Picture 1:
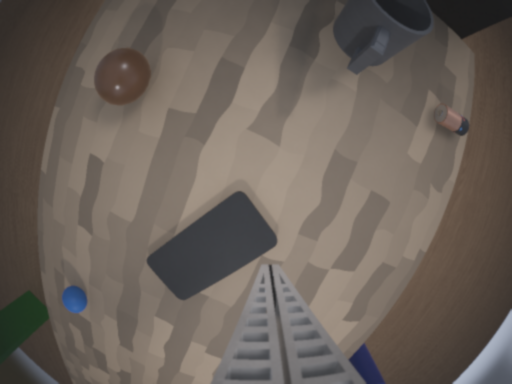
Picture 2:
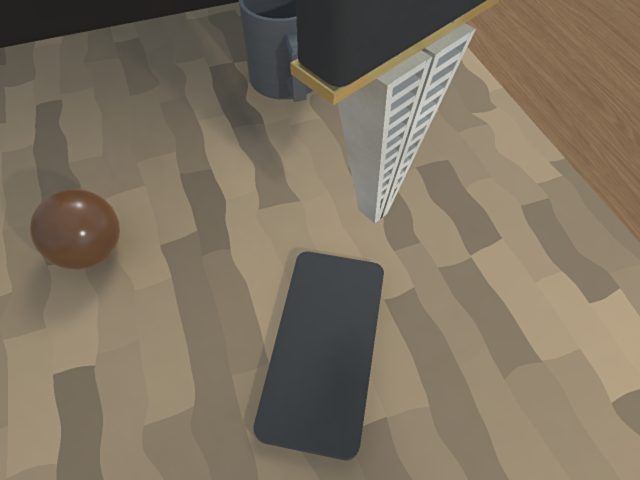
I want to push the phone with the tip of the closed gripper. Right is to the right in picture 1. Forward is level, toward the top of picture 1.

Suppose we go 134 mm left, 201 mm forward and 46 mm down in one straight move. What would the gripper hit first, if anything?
The ball
